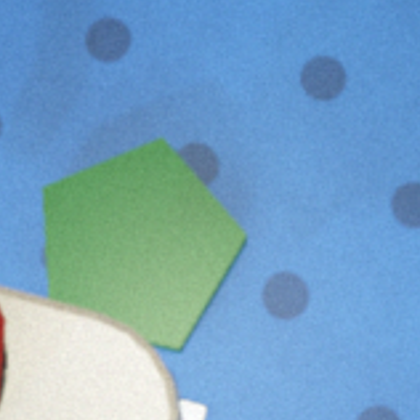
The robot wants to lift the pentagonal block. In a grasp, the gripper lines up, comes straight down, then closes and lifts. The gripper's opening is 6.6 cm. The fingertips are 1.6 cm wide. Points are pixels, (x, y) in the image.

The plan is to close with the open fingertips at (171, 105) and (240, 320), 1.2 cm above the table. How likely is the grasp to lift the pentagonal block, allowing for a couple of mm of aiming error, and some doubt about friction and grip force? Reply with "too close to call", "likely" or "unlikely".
likely
